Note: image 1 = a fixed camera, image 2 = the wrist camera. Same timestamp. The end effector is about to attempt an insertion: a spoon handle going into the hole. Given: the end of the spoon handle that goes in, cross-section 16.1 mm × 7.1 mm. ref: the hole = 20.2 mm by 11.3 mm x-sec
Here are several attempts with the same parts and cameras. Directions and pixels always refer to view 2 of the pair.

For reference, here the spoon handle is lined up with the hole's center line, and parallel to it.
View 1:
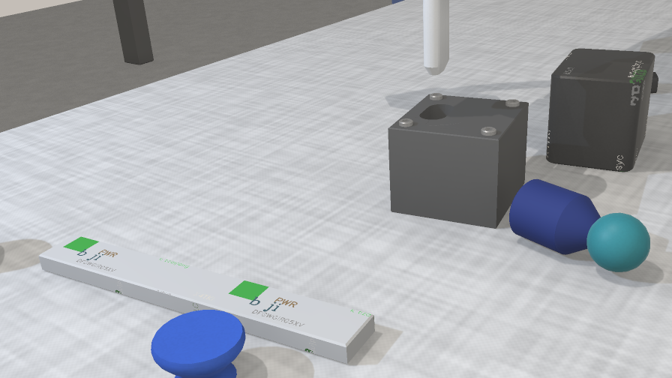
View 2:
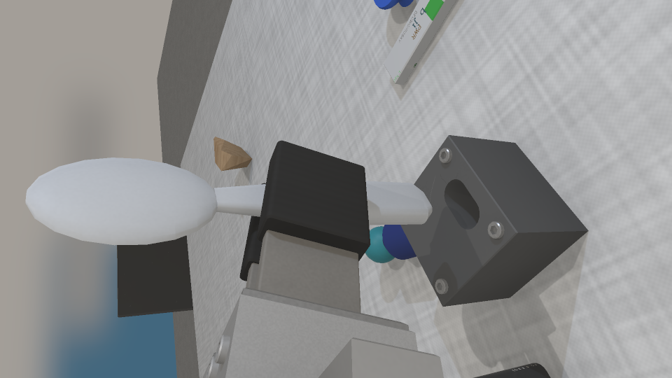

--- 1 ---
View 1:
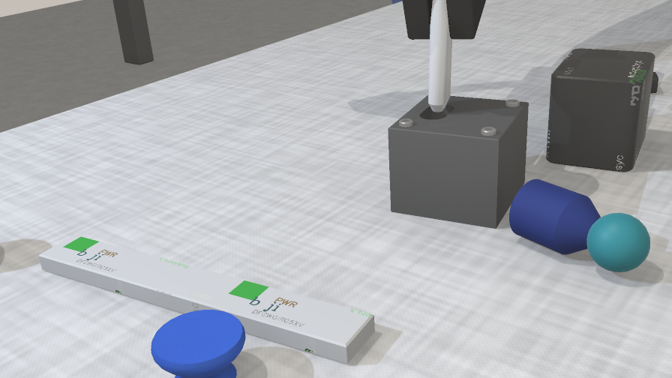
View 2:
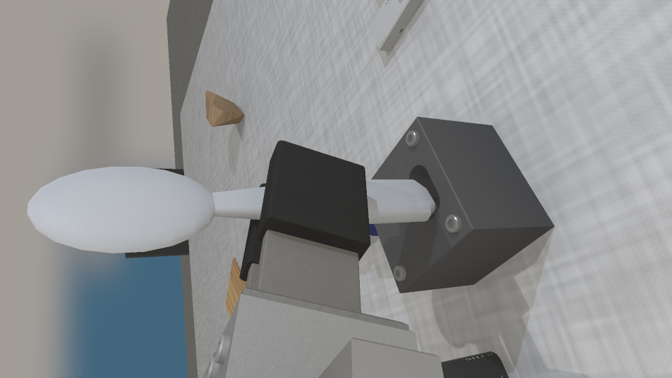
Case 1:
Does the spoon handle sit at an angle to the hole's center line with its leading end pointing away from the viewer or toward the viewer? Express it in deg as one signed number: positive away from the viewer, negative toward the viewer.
-2

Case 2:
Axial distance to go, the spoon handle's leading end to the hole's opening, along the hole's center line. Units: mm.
0.2 mm

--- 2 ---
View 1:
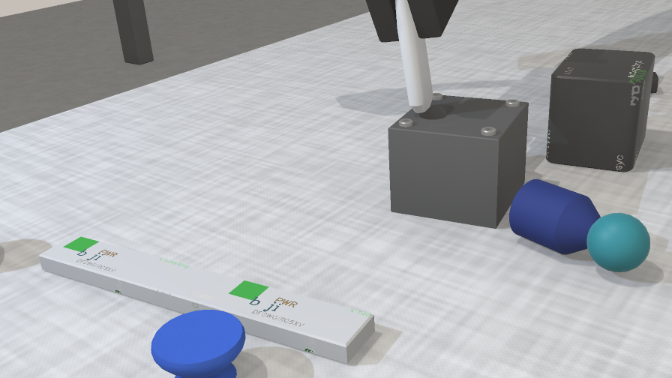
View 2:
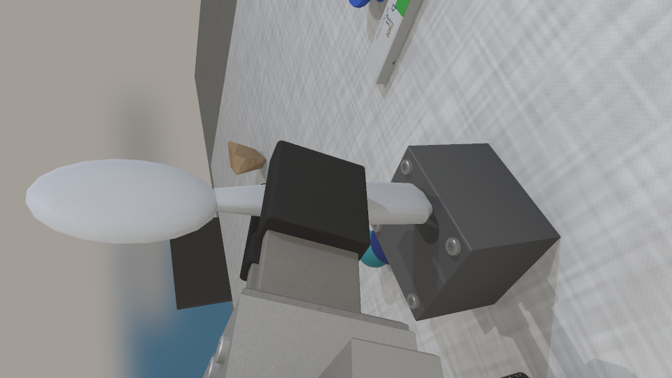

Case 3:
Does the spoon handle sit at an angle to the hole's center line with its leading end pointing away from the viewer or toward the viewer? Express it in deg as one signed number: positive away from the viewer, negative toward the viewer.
6

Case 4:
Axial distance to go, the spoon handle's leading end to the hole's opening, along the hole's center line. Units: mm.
1.1 mm

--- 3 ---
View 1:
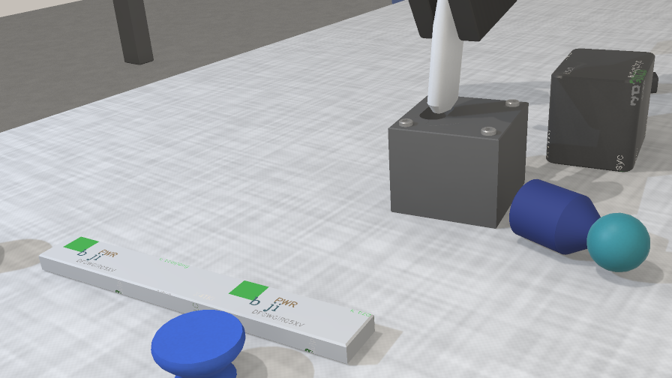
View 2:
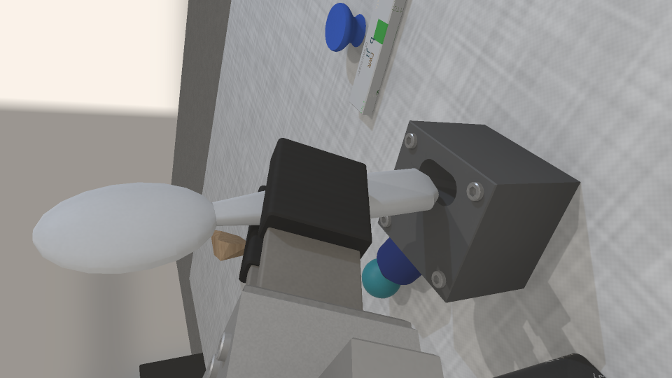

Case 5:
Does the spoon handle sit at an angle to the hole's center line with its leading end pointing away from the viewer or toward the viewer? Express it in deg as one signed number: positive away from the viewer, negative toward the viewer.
-3

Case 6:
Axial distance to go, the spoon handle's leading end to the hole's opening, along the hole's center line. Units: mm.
1.1 mm

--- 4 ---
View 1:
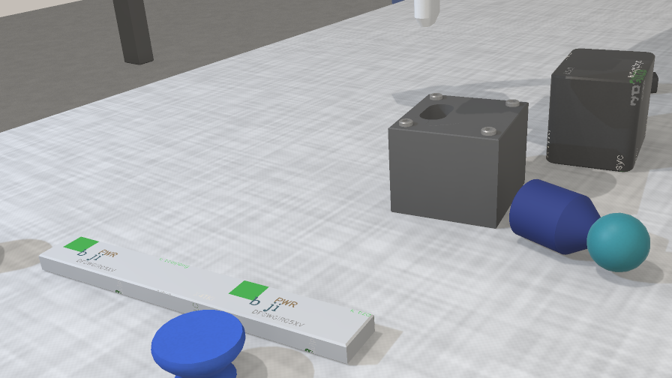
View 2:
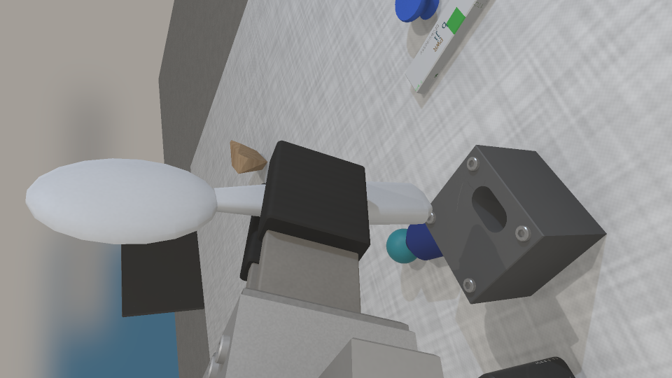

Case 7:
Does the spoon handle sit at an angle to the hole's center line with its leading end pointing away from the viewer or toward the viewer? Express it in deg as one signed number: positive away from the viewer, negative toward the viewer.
0

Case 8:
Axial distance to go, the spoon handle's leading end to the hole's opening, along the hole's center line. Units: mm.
35.7 mm

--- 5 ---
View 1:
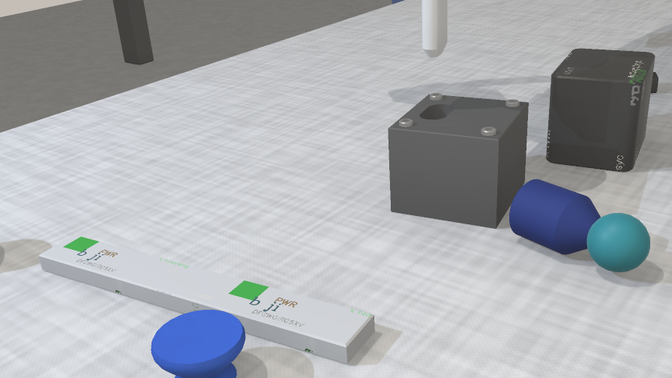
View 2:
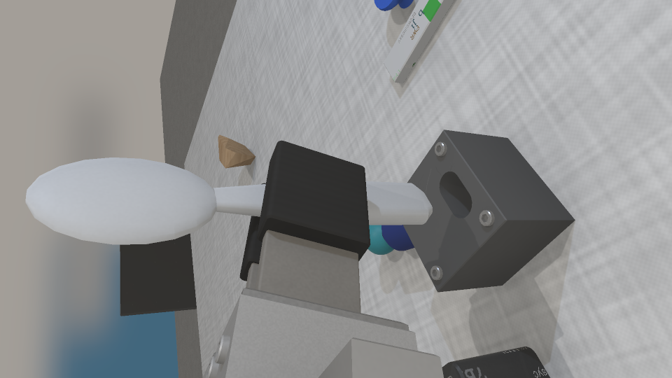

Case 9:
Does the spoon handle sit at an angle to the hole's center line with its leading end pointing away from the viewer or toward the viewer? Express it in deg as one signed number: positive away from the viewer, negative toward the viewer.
0

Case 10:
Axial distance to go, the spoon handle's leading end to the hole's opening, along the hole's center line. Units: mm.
21.8 mm
